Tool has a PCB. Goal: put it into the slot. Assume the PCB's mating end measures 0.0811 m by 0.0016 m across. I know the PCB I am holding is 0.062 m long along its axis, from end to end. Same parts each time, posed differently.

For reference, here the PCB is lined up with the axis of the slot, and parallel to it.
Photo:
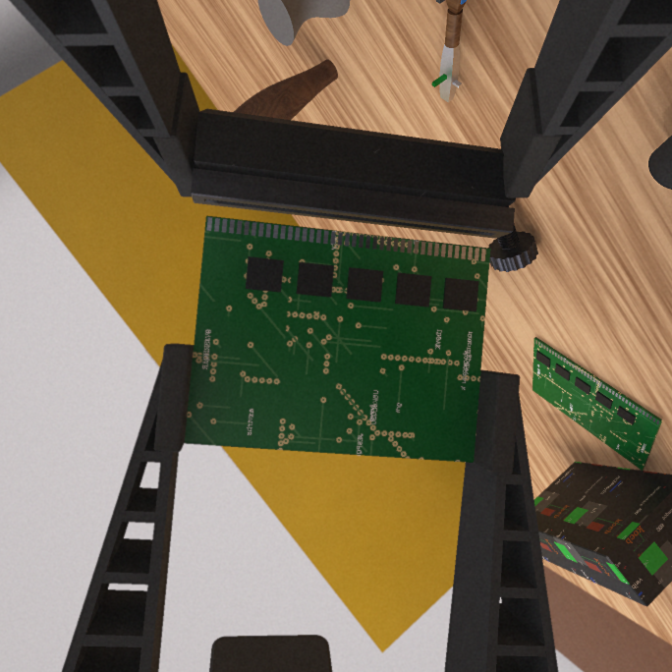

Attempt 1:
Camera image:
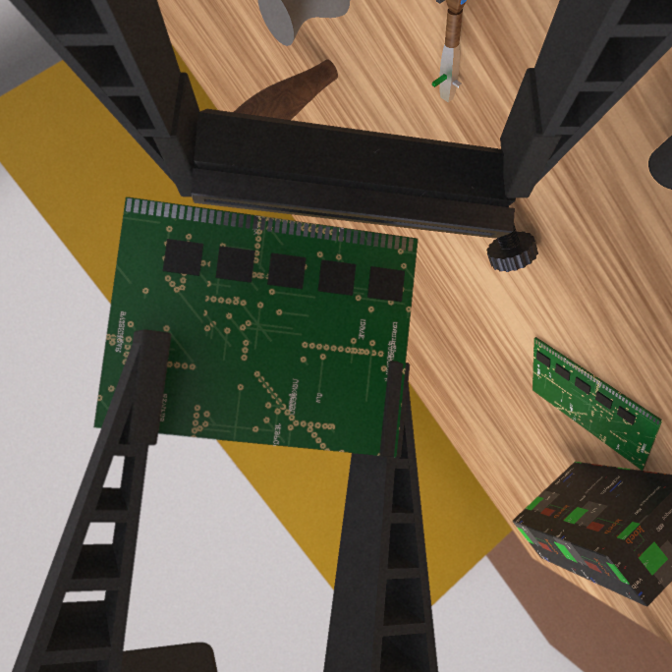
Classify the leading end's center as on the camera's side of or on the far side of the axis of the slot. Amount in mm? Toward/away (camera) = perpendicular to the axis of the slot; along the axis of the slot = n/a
camera's side, 2.2 mm

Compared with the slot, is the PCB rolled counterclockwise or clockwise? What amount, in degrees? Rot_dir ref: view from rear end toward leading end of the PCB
counterclockwise, 1 degree

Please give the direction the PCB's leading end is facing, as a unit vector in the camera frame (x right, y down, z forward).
[0.11, -0.99, 0.07]

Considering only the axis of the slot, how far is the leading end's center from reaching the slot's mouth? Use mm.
2.6 mm

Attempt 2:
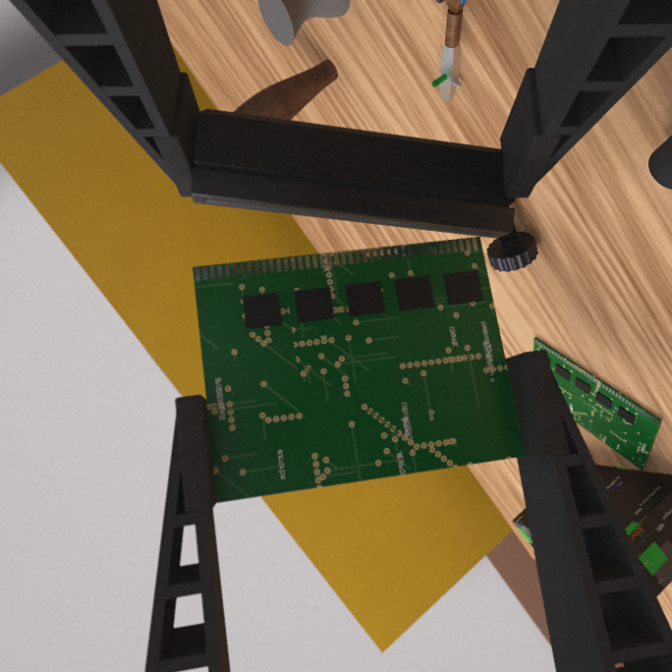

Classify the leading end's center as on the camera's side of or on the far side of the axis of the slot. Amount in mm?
camera's side, 1.5 mm

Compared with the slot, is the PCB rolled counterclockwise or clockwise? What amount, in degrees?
counterclockwise, 2 degrees

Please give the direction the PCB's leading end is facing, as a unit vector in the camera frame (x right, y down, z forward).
[-0.14, -0.97, 0.19]

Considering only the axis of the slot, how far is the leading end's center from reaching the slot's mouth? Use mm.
10.1 mm

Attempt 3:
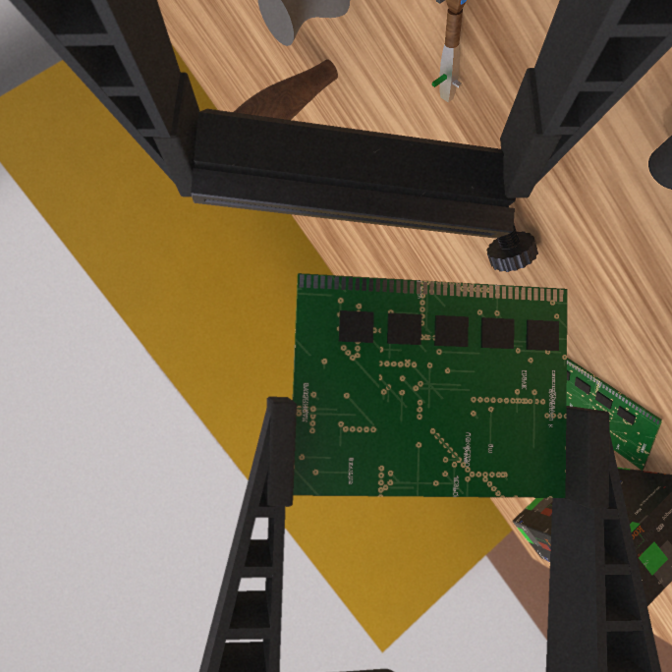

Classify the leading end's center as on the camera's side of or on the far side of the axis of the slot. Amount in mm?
far side, 10.1 mm

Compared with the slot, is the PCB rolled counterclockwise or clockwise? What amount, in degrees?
0 degrees

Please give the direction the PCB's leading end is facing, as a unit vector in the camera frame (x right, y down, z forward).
[0.04, -1.00, 0.06]

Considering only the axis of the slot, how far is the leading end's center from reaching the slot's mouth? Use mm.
14.9 mm
